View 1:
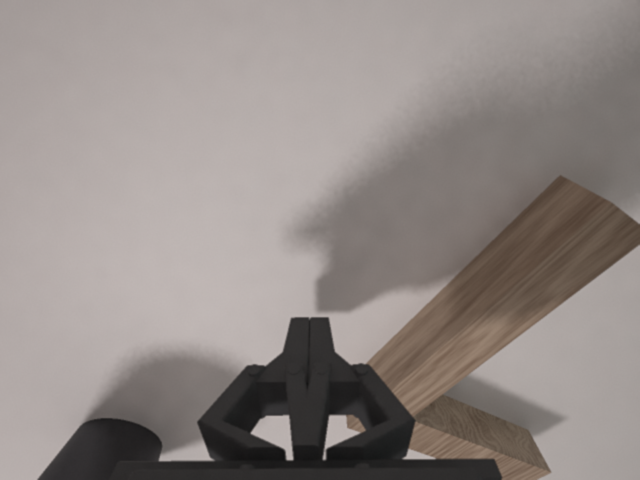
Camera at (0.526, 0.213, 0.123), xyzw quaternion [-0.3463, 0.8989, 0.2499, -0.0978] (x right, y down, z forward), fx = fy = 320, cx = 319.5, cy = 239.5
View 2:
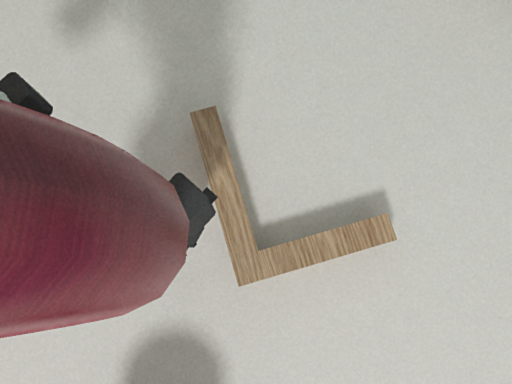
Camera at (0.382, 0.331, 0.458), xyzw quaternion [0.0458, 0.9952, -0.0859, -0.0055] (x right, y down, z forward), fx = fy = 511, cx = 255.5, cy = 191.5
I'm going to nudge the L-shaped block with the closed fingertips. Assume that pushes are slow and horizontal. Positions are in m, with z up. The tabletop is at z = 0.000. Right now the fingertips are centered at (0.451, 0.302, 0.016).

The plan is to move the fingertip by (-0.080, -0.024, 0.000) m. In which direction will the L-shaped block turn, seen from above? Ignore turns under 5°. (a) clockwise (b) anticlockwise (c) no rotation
c

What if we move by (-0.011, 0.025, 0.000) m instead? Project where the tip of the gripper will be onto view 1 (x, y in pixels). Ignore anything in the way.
(295, 369)

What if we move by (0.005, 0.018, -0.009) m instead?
(280, 333)

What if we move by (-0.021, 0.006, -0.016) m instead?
(332, 335)

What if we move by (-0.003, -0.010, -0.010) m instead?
(329, 310)

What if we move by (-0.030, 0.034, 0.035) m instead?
(308, 461)

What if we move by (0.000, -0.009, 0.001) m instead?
(322, 326)

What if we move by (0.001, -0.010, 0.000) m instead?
(322, 321)
